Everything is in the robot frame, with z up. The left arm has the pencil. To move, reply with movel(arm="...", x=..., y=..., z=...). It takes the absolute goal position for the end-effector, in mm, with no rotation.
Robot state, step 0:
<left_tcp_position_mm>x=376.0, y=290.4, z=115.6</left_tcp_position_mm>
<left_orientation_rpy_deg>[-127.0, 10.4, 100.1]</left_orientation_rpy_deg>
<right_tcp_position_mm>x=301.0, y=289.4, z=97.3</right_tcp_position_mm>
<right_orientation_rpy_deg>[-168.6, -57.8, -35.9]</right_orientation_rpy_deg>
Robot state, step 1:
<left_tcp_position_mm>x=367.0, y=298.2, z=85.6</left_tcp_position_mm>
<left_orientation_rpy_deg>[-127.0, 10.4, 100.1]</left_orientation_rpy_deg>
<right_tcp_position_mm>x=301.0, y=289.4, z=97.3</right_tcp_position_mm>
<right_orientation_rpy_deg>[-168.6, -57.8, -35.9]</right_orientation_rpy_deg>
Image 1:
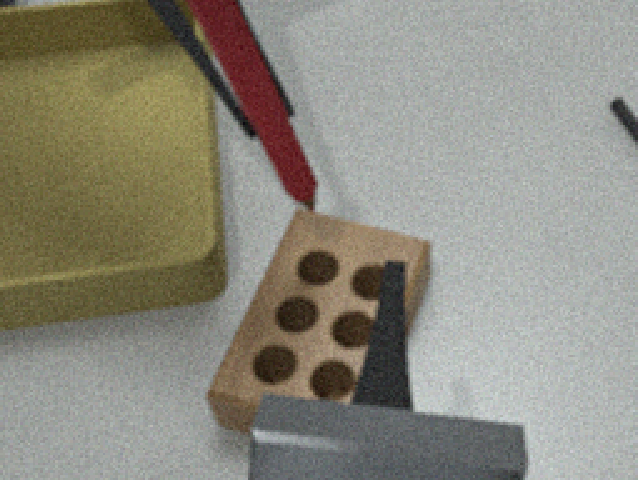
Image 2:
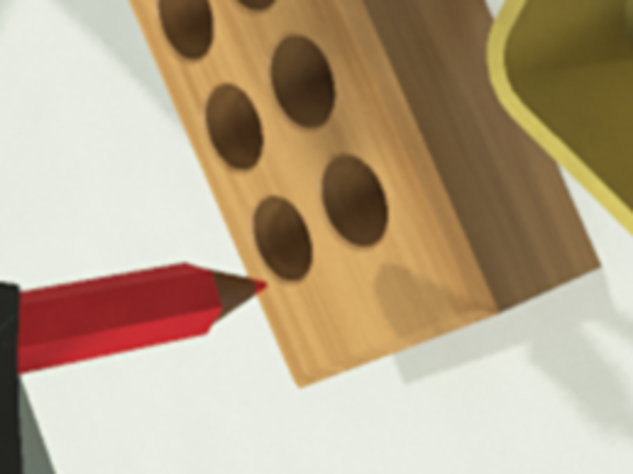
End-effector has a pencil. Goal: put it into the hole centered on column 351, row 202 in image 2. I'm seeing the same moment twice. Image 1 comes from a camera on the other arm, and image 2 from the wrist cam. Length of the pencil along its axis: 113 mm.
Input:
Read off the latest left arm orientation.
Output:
[-127.0, 10.4, 100.1]
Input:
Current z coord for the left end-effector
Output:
85.6 mm
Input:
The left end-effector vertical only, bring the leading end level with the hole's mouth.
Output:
movel(arm="left", x=367.0, y=298.2, z=65.0)
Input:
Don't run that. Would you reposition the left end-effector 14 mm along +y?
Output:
movel(arm="left", x=367.0, y=312.2, z=85.6)
